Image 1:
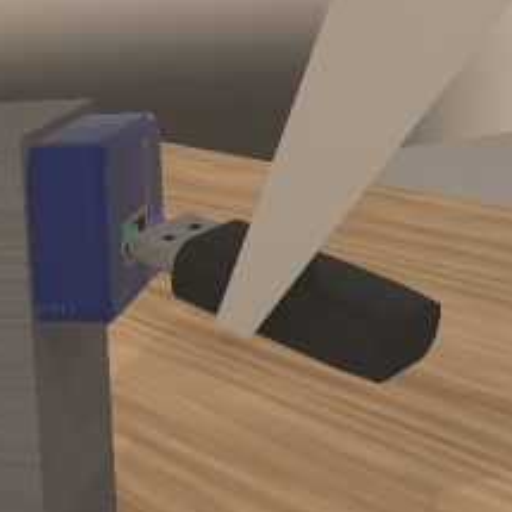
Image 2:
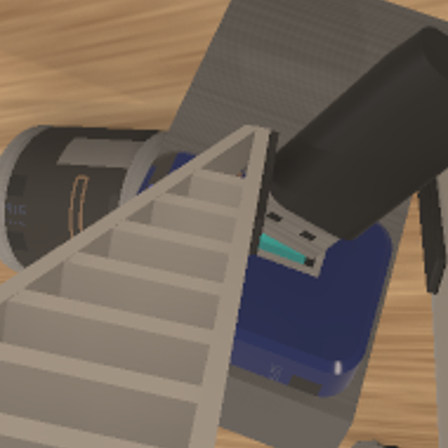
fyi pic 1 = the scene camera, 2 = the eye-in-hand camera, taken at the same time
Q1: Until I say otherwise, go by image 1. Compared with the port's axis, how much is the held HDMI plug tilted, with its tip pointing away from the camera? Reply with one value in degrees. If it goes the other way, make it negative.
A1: 23
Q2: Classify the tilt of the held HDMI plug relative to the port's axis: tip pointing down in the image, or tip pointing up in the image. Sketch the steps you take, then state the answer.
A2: Tip at (157, 236)
30 mm back along its center line: (329, 309)
If it were straight, that would be at (366, 234)
The difference has a component of 73.2 px down in the image
At about 7.21 px/mm, that's 73.2 / 7.21 = 10.2 mm
Its back end leans asin(10.2 / 30) = 20° that way, so its tip points up in the image
Answer: Up
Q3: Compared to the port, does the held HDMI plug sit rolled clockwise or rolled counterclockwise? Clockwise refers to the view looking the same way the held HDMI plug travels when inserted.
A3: Counterclockwise
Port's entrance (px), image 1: (135, 236)
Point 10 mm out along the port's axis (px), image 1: (202, 236)
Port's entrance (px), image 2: (273, 238)
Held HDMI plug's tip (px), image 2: (275, 228)
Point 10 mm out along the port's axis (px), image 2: (282, 207)
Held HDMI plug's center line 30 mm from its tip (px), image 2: (406, 121)
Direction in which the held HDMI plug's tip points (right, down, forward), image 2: [-0.59, 0.61, 0.52]
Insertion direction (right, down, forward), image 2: [-0.13, 0.65, 0.74]
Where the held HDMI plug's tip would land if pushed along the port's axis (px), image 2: (272, 238)
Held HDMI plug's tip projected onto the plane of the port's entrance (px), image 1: (135, 236)
